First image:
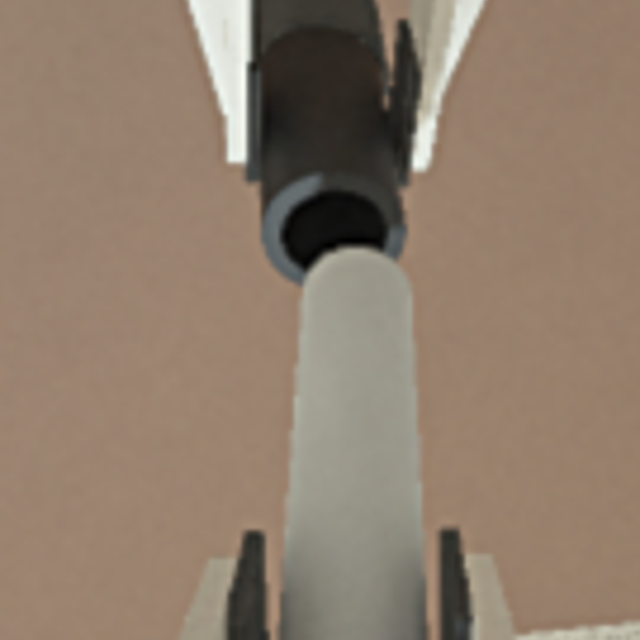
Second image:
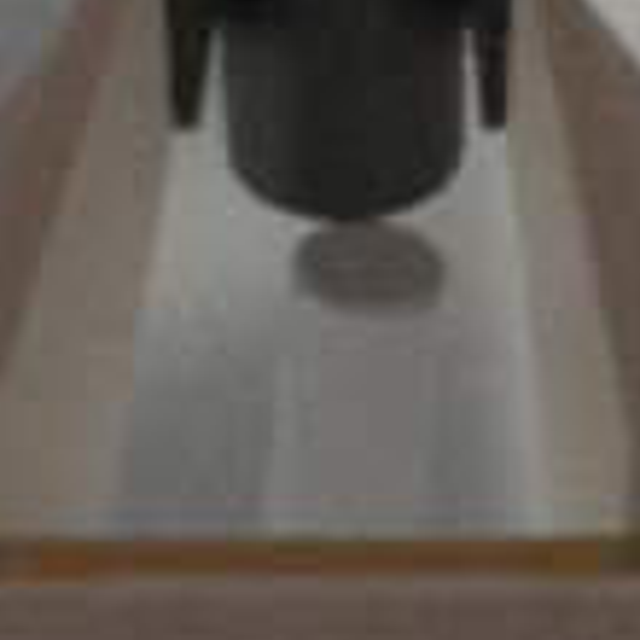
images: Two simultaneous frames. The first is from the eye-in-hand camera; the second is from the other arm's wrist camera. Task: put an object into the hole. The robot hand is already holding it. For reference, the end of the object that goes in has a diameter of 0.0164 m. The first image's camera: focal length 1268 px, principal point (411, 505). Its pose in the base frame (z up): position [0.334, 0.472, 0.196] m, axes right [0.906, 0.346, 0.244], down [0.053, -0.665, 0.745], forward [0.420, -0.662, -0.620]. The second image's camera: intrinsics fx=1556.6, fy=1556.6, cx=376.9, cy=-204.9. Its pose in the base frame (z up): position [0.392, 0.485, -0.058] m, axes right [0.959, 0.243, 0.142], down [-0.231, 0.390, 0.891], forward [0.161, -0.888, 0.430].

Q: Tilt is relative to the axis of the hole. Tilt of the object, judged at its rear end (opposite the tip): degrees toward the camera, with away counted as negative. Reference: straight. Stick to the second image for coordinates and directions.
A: 8°
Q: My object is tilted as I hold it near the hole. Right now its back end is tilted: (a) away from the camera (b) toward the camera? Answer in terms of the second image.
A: b
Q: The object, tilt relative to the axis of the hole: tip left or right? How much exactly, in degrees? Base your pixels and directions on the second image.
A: 6° right
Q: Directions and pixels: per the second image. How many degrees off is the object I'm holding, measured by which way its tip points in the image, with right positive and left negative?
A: 6°
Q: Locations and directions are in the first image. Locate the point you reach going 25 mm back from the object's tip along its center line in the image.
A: (356, 389)
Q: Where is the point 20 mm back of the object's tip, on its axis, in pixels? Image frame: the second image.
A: (353, 423)
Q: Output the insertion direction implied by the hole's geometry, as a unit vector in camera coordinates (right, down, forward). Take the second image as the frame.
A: [0.00, -0.90, -0.44]
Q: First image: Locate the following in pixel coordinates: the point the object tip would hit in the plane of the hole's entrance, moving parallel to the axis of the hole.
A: (350, 233)
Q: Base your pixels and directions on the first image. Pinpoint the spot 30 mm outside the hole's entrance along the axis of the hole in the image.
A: (348, 365)
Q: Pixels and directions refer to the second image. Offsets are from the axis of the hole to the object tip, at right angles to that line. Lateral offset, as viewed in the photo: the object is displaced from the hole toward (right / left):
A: Right
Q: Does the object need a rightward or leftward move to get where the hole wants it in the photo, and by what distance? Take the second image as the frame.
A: Leftward, 2 mm
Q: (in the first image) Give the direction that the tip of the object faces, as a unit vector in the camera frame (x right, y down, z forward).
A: [-0.03, -0.65, 0.76]
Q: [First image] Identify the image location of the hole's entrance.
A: (334, 235)
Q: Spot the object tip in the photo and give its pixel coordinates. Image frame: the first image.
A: (357, 293)
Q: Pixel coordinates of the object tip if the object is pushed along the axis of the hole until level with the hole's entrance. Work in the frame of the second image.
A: (370, 144)
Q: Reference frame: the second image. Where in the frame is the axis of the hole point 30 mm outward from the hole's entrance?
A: (347, 369)
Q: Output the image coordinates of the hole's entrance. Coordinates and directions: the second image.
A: (345, 141)
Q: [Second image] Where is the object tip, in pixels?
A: (370, 260)
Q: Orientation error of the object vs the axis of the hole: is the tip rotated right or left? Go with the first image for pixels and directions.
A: right
